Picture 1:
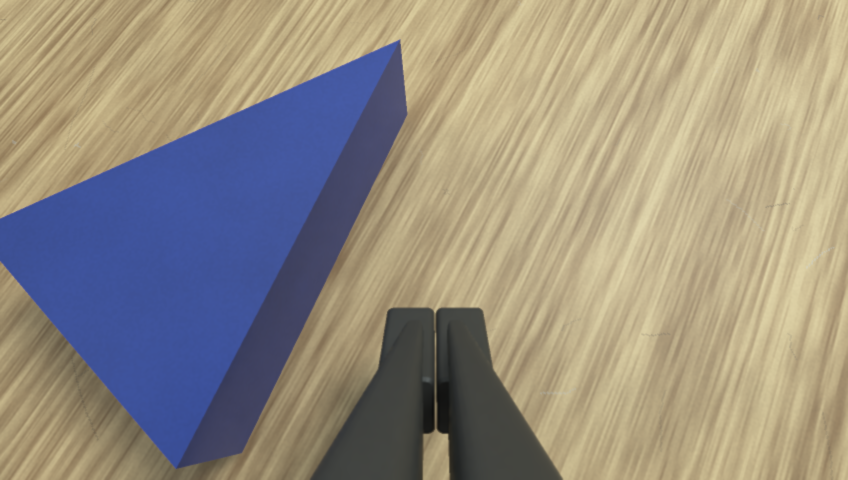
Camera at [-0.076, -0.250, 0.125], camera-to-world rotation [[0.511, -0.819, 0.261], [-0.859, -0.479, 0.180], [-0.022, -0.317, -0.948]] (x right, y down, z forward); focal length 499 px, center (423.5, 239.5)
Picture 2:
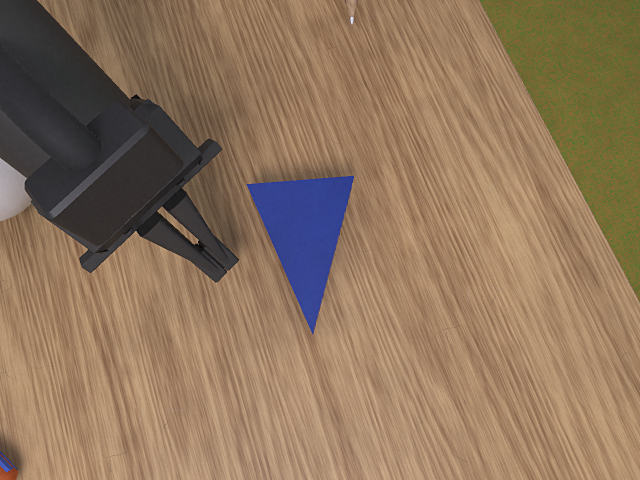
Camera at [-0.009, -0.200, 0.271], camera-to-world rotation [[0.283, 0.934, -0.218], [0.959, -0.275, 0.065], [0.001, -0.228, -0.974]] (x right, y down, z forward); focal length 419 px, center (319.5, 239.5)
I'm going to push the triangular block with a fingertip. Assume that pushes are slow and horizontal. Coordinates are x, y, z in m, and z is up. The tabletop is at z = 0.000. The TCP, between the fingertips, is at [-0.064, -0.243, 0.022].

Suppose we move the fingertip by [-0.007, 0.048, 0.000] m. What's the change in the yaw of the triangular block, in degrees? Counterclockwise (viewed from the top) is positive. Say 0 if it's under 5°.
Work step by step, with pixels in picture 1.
The push goes from [435, 331] to [227, 244].
In picture 1, it goes mostly left.
The center of mass is at [223, 249]. Projected to the push's height, it's at [211, 240].
The push's line passes through the center of mass.
Pushing left, through the center of mass, slides it with almost no turn.
Answer: 0
